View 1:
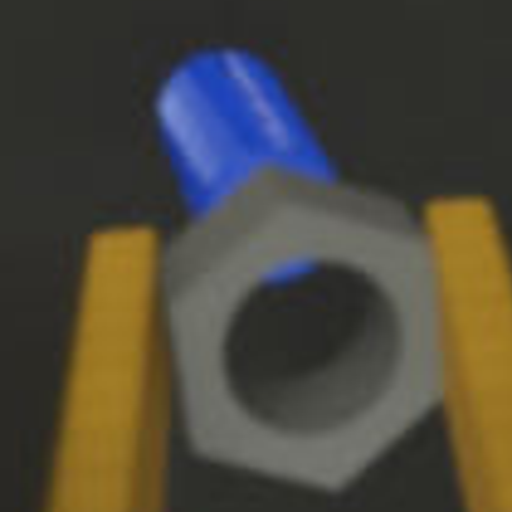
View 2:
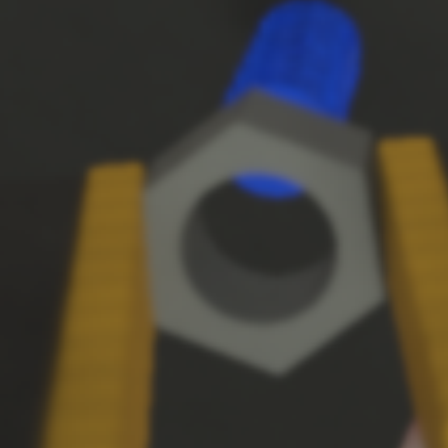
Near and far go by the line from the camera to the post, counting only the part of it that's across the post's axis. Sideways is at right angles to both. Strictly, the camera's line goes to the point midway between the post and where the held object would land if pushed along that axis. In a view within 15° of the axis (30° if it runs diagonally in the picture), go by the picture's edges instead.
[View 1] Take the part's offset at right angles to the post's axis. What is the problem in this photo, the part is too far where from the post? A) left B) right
A
